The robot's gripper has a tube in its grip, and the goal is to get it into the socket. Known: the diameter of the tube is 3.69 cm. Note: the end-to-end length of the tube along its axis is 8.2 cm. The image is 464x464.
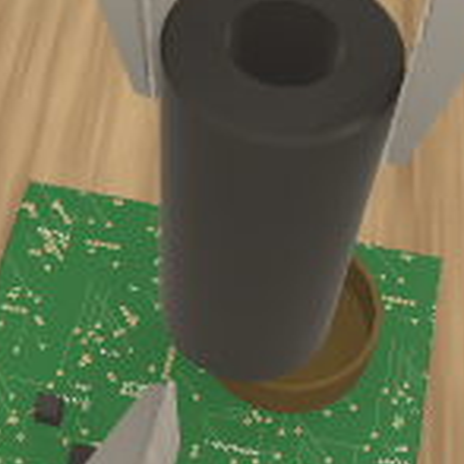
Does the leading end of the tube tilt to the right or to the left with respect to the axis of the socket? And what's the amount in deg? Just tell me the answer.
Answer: left, 1 deg

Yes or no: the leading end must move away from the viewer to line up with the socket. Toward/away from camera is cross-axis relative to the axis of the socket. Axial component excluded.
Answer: yes

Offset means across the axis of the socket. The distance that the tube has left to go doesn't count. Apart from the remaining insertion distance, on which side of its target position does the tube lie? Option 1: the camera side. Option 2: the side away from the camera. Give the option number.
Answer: 1

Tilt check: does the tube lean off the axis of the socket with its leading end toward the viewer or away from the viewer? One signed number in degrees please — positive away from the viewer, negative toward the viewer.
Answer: 0
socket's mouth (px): [291, 306]
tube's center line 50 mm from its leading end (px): [266, 166]
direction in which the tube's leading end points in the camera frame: [-0.10, 0.51, 0.86]
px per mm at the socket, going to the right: 4.5
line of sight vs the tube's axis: 28 deg
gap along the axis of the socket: 7.4 mm
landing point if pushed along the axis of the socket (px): [245, 317]
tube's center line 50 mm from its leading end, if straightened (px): [258, 166]
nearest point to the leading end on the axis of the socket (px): [294, 290]
